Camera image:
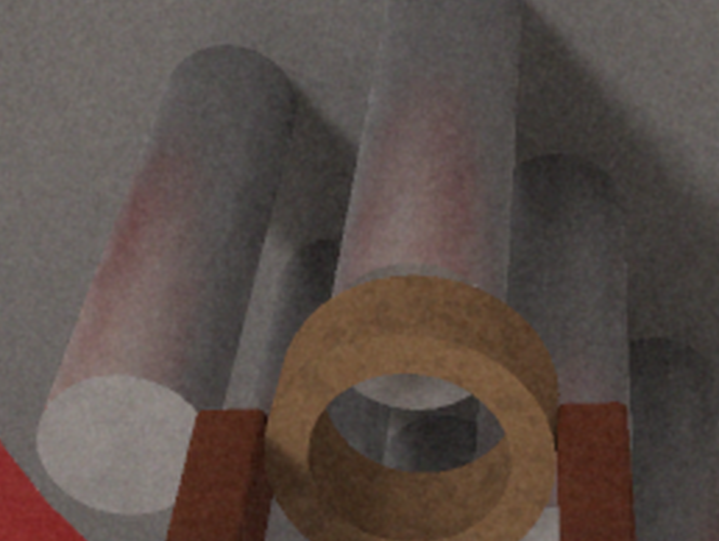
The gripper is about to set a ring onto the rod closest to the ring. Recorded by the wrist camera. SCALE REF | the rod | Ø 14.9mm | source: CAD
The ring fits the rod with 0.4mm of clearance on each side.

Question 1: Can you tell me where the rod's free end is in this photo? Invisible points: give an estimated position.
(414, 337)
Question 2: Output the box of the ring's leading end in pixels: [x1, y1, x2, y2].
[281, 273, 559, 507]
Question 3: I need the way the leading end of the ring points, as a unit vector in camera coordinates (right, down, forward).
[0.03, -0.34, 0.94]
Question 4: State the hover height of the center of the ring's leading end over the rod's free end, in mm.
7
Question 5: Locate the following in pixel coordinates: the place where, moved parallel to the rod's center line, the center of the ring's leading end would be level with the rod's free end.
(426, 339)
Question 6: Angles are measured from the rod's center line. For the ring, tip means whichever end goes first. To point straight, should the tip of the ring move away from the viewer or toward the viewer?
toward
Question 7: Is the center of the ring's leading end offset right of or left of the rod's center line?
Right
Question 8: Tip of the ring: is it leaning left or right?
Right.
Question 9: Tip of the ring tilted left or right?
Right
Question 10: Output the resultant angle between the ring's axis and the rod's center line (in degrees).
3
